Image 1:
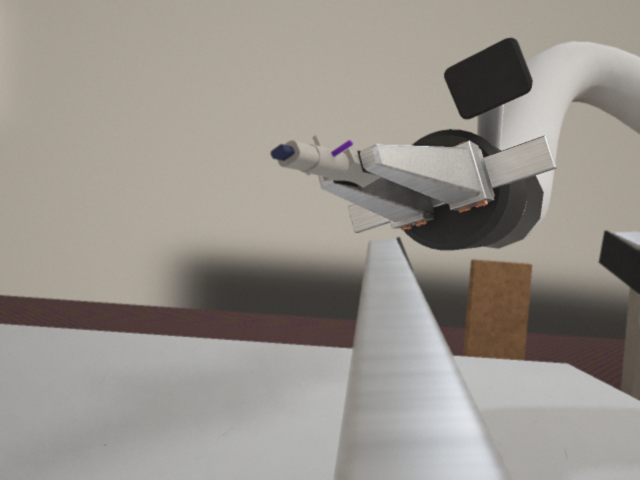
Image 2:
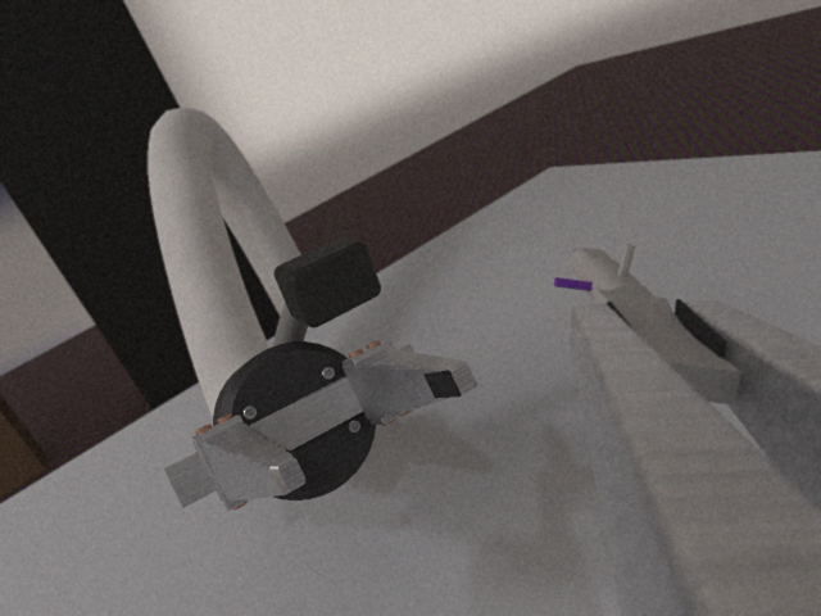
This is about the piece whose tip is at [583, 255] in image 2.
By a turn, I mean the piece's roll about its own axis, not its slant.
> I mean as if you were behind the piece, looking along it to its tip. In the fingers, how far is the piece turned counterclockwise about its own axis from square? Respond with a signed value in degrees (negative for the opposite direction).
-9.9
